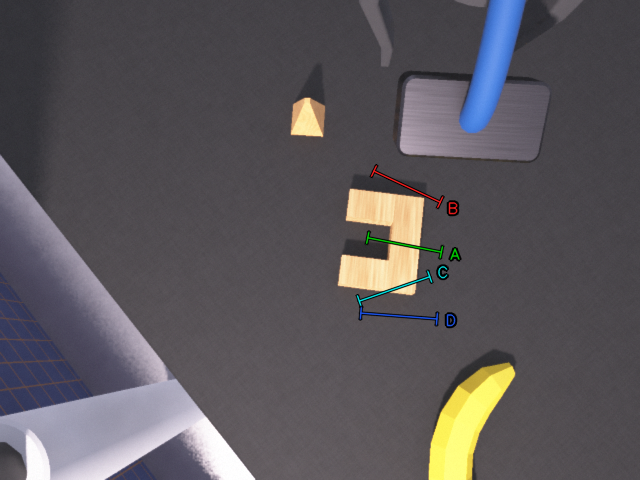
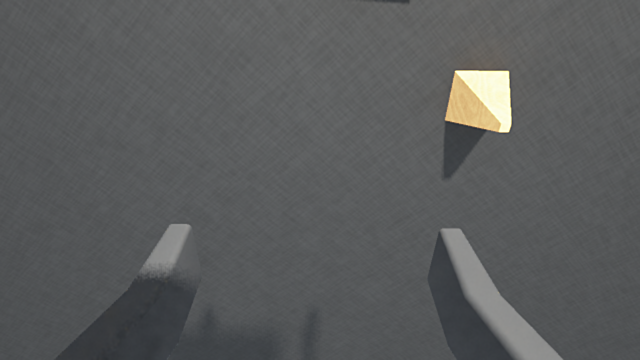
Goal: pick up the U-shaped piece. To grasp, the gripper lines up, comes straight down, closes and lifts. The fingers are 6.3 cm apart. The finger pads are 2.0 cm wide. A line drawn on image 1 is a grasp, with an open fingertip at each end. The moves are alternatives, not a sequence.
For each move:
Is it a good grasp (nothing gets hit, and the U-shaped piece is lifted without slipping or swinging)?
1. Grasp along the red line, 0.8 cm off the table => No
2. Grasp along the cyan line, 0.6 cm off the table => No
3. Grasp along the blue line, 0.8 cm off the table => No
